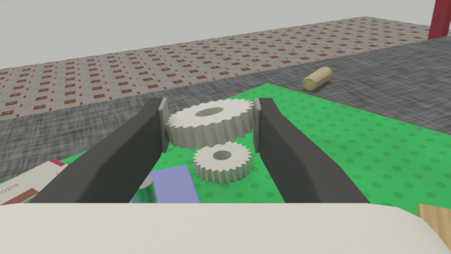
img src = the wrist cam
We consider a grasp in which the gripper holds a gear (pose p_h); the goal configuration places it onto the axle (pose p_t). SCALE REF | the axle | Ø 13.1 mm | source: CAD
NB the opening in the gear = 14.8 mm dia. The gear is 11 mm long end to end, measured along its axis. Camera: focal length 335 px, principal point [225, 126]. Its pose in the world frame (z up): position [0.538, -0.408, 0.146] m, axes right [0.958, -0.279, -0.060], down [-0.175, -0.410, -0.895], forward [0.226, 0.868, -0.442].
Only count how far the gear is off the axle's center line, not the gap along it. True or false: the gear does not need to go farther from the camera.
True

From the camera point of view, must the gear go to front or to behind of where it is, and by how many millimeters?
To front, 2.1 mm

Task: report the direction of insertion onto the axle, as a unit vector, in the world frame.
[0.00, 0.00, -1.00]

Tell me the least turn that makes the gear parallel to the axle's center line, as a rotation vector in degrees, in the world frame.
[10, 5, 0]

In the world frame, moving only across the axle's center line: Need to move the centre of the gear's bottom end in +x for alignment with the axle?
no

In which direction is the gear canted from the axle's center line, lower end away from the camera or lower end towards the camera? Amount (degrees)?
towards, 10.0°

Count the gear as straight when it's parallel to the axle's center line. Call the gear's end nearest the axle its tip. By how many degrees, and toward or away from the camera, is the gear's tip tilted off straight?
10.0 degrees, toward the camera.

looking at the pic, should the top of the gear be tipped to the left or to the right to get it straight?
right

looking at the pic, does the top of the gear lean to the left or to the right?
left
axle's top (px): [140, 181]
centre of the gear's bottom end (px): [213, 131]
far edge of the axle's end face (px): [140, 174]
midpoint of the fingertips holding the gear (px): [211, 118]
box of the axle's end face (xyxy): [127, 174, 153, 189]
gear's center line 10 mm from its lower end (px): [209, 112]
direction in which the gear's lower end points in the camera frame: [0.19, 0.94, 0.30]
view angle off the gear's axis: 72.4°
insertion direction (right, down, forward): [0.06, 0.90, 0.44]
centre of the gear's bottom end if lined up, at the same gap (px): [132, 145]
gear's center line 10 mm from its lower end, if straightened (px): [211, 113]
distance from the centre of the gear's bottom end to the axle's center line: 4.04 cm
